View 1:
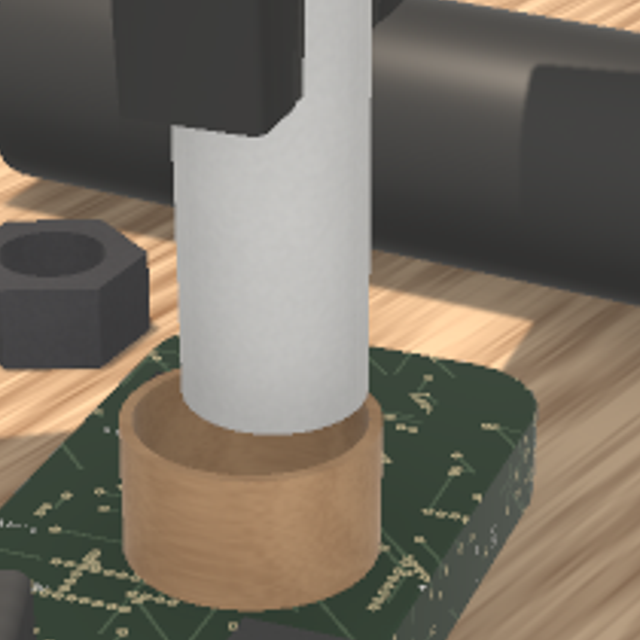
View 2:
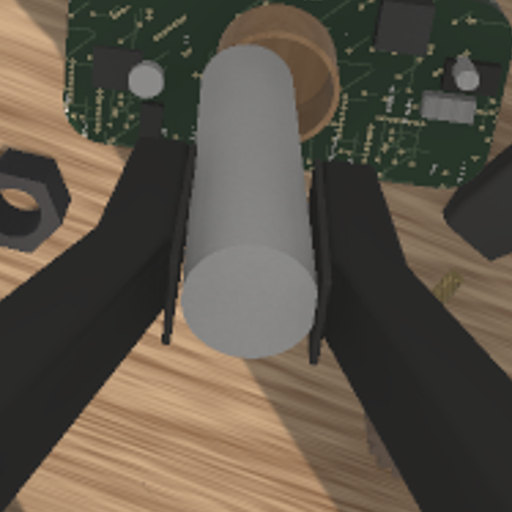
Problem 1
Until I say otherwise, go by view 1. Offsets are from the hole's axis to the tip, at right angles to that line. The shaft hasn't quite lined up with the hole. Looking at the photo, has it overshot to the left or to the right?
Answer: It has overshot to the right.

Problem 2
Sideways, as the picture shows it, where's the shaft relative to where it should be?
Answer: Too far right

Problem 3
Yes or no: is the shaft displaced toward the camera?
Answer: No

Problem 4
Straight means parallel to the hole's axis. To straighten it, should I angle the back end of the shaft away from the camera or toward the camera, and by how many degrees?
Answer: Away from the camera, 2 degrees

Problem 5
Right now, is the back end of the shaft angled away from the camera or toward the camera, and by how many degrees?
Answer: Toward the camera, 2 degrees
